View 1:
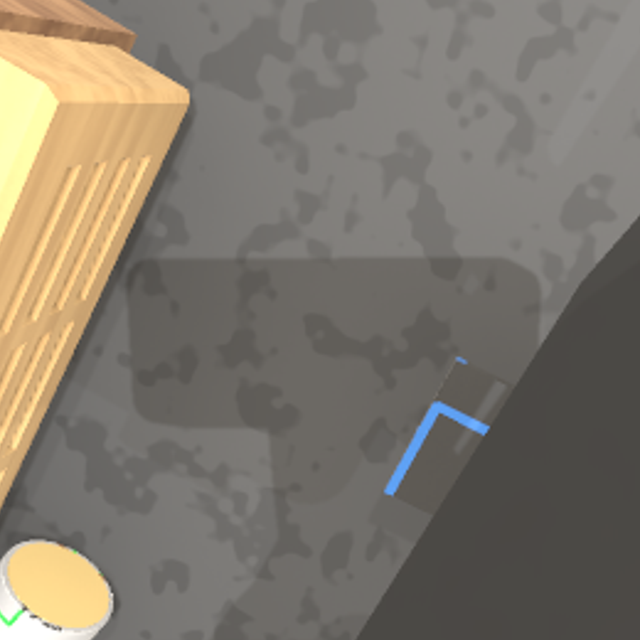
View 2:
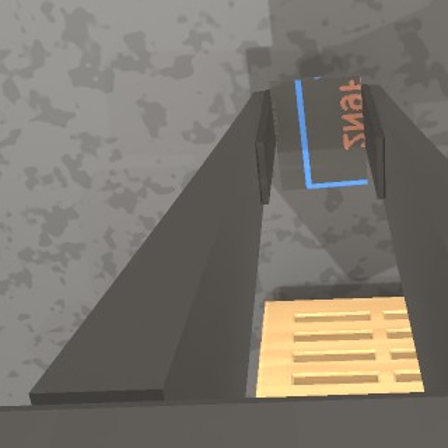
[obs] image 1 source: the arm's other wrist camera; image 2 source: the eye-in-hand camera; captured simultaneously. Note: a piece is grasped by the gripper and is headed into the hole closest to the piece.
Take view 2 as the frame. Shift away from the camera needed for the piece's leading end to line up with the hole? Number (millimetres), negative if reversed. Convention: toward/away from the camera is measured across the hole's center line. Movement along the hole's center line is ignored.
-0.2

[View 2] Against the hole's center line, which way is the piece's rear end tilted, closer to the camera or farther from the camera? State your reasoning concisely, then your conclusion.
Leading end at (324, 186)
30 mm back along its center line: (314, 85)
If it were straight, that would be at (319, 87)
The difference has a component of 2.5 px farther from the camera
At about 1.41 px/mm, that's 2.5 / 1.41 = 1.8 mm
Its rear end leans asin(1.8 / 30) = 3° that way, so its leading end points closer to the camera
Answer: farther

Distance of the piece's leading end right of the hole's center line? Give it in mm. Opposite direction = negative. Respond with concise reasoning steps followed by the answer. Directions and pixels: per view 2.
Leading end at (324, 186), hole at (333, 335)
Gap along the axis ≈ 54.7 mm
Pushed straight in, it lands at (333, 335)
Its miss has a component of 0.0 px left
Scale that way ≈ 3.17 px/mm
Offset = 0.0 / 3.17 = 0.0 mm
Answer: 0.0

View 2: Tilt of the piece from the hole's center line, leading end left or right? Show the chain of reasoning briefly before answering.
Leading end at (324, 186)
30 mm back along its center line: (314, 85)
If it were straight, that would be at (319, 87)
The difference has a component of 4.1 px left
At about 3.79 px/mm, that's 4.1 / 3.79 = 1.1 mm
Its rear end leans asin(1.1 / 30) = 2° that way, so its leading end points right
Answer: right
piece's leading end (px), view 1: (419, 425)
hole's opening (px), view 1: (89, 237)
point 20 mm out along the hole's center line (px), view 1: (213, 308)
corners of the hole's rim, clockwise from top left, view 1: (119, 163), (126, 162), (60, 307), (52, 310)
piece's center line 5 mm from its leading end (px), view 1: (449, 439)
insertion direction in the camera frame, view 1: [-0.86, -0.50, -0.11]
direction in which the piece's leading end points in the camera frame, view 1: [-0.88, -0.45, -0.16]
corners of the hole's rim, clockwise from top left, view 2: (294, 333), (371, 331), (372, 337), (294, 340)
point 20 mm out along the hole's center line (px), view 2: (330, 285)
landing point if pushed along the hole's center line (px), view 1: (89, 237)
